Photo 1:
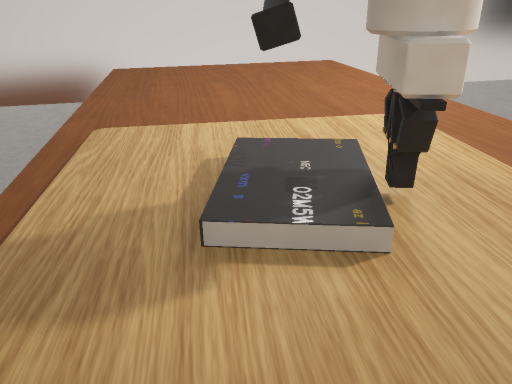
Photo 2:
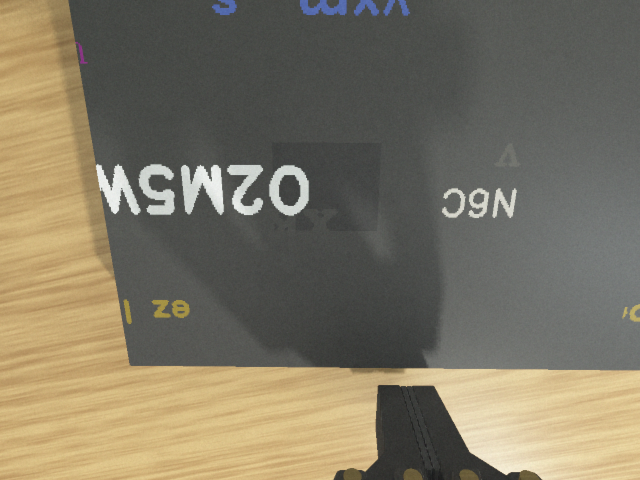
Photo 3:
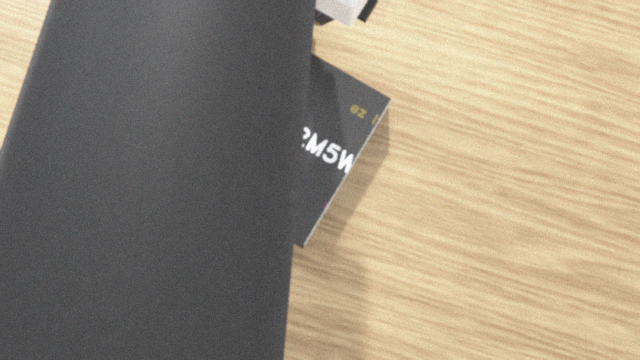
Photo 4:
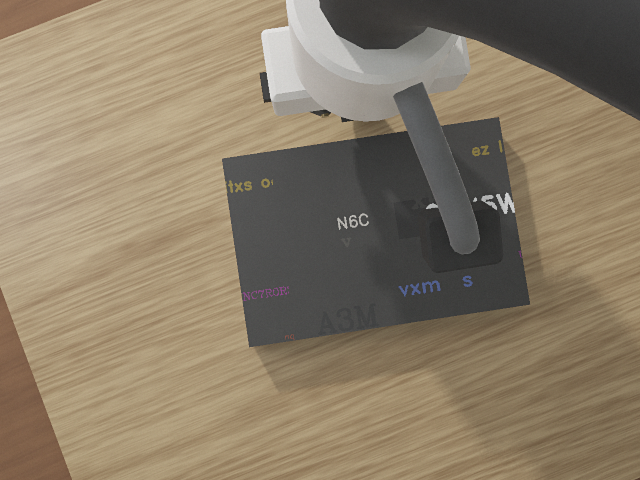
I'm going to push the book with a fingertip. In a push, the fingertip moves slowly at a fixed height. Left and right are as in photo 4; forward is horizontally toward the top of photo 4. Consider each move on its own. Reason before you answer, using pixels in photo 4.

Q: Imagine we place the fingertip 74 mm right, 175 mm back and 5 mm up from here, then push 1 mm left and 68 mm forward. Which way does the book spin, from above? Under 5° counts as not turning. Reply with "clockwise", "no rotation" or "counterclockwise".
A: Center of mass: [373, 232]
Path: [471, 374] to [468, 267]
Looking along the push, its line passes 61 mm right of the center of mass.
Pushing on the right turns it counterclockwise.
Answer: counterclockwise

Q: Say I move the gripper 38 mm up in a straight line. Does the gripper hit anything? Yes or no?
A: Path of the gripper's tip: [354, 106] to [357, 91]
Height above the table: 11 mm to 48 mm
Nothing is in the way.
Answer: No

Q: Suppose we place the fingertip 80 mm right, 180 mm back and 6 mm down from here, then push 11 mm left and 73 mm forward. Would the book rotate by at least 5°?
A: Center of mass: [373, 232]
Path: [476, 378] to [458, 267]
Looking along the push, its line passes 53 mm right of the center of mass.
Pushing on the right turns it counterclockwise.
Answer: Yes.

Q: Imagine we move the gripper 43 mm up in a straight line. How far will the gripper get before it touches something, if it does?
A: Path of the gripper's tip: [354, 106] to [358, 88]
Height above the table: 11 mm to 54 mm
Nothing is in the way.
Answer: All the way

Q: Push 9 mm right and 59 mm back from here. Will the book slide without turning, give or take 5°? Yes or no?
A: Center of mass: [373, 232]
Path: [354, 106] to [368, 194]
The line of the push goes through the center of mass.
That leaves almost no lever to turn it.
Answer: Yes
